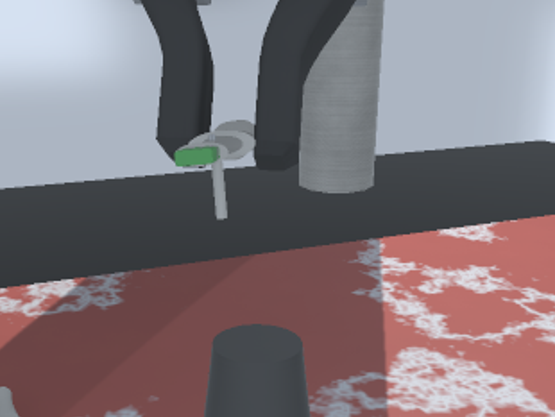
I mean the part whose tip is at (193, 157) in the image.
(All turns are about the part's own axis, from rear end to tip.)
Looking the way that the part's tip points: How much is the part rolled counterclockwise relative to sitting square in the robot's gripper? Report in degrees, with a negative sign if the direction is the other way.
-7
